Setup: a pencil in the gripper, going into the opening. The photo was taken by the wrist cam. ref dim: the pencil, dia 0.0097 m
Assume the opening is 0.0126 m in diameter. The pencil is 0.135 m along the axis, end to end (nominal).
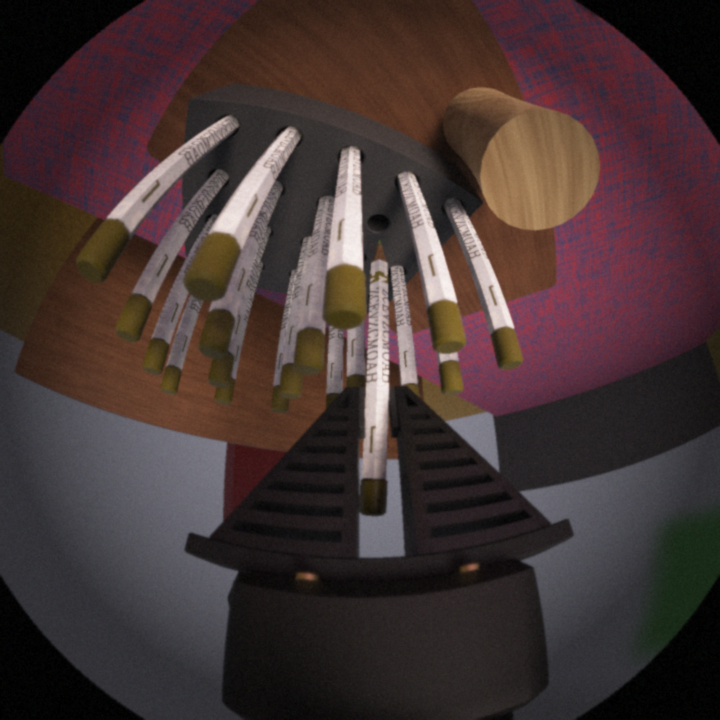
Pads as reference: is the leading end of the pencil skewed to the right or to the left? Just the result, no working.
Right

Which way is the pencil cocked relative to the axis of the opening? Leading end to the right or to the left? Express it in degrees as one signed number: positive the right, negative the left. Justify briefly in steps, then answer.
Leading end at (379, 240)
50 mm back along its center line: (378, 309)
If it were straight, that would be at (385, 309)
The difference has a component of 6.3 px to the left
At about 2.2 px/mm, that's 6.3 / 2.2 = 2.9 mm
Its back end leans asin(2.9 / 50) = 3° that way, so its leading end points to the right
So: 3

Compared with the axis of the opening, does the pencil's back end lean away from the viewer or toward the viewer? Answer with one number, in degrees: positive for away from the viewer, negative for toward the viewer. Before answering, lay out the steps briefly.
If it were straight, the pencil would be seen about 39° from end-on
It's seen about 38° from end-on
Its back end leans 39 - 38 = 1° toward the viewer, so its leading end points away from the viewer
So: -1

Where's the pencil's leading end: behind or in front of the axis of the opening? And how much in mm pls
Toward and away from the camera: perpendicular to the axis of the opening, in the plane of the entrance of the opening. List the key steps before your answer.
Leading end at (379, 240), opening at (378, 223)
Gap along the axis ≈ 5.7 mm
Pushed straight in, it lands at (378, 234)
Its miss has a component of 10.7 px away from the viewer
Scale that way ≈ 1.34 px/mm
Offset = 10.7 / 1.34 = 8.0 mm
So: 8.0 mm behind
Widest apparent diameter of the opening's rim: 22 px
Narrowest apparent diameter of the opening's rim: 17 px
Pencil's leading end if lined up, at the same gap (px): (379, 229)
